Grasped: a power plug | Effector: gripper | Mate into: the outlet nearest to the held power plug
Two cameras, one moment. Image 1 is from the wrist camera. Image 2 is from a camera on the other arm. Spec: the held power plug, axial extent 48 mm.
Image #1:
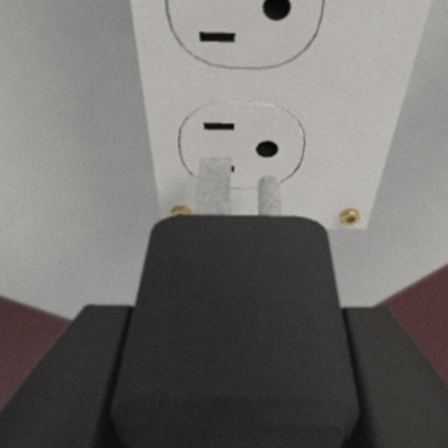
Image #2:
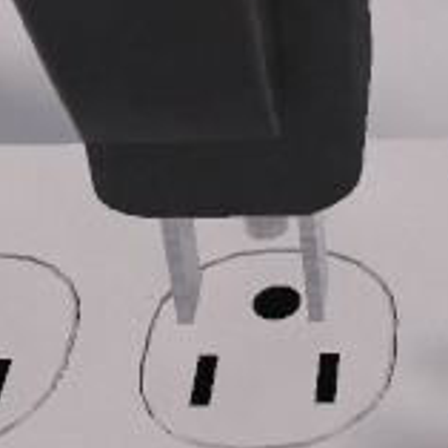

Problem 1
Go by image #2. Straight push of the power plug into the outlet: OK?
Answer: Yes. It's lined up and straight, so push it straight in.
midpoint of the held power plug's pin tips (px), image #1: (240, 181)
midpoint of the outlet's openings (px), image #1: (241, 148)
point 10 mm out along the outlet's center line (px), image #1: (241, 179)
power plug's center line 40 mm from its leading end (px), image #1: (236, 383)
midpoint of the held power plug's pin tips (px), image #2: (260, 267)
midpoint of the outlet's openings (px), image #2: (271, 342)
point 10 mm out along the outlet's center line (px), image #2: (262, 272)
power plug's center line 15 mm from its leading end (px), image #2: (246, 151)
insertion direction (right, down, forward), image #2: [0.01, 0.83, 0.56]
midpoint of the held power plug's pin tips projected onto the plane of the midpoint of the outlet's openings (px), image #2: (270, 342)
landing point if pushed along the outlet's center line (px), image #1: (241, 148)

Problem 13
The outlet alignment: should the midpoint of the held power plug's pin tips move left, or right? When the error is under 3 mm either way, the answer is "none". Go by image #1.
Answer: none
